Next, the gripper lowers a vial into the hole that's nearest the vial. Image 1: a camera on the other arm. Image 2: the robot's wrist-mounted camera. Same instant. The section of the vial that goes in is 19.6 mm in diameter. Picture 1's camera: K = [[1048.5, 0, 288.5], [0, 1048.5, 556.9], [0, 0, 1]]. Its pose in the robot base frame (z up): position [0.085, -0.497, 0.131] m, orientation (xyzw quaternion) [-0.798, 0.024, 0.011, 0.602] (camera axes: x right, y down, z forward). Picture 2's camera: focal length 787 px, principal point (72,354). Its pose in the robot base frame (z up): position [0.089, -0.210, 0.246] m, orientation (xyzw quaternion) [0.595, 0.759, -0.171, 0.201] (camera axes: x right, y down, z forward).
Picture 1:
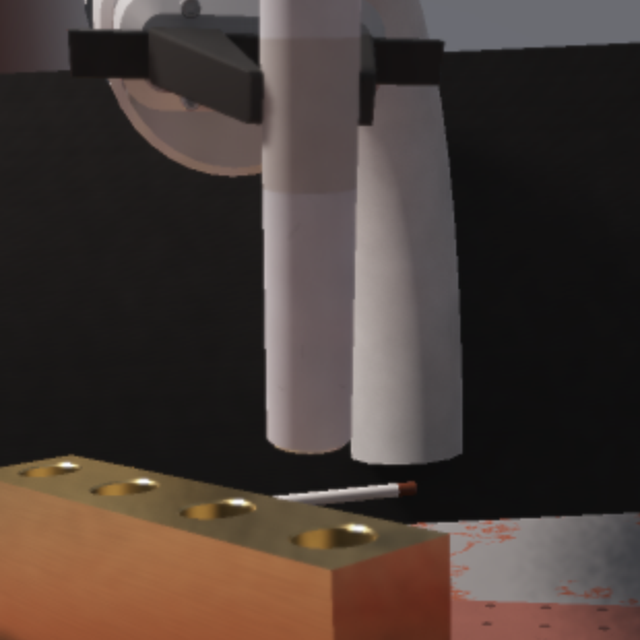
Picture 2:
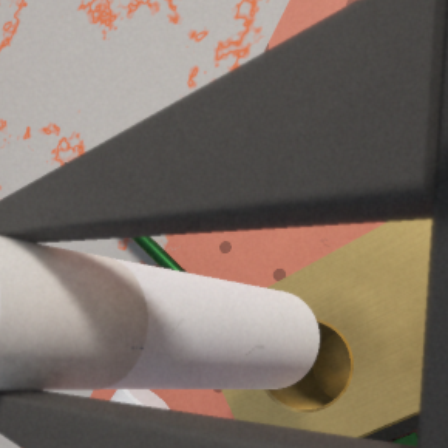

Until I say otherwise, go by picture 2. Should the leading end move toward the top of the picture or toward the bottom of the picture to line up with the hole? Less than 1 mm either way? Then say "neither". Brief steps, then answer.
Leading end at (275,340), hole at (303,364)
Gap along the axis ≈ 23.7 mm
Pushed straight in, it lands at (305,344)
Its miss has a component of 20.7 px toward the top of the picture
Scale that way ≈ 4.42 px/mm
Offset = 20.7 / 4.42 = 4.7 mm
Final answer: down

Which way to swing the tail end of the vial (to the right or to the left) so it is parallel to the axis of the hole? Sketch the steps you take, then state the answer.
Leading end at (275,340)
50 mm back along its center line: (119,325)
If it were straight, that would be at (175,327)
The difference has a component of 59.6 px to the left
At about 6.09 px/mm, that's 59.6 / 6.09 = 9.8 mm
Its tail end leans asin(9.8 / 50) = 11° that way, so its leading end points to the right
Final answer: right
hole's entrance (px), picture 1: (332,536)
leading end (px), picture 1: (309,439)
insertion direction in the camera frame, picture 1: [0.05, 0.96, 0.27]
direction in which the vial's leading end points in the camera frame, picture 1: [0.01, 0.89, 0.45]
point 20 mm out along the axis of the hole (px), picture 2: (278,363)
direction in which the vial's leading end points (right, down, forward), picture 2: [0.67, 0.03, 0.74]
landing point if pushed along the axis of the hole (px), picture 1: (313,538)
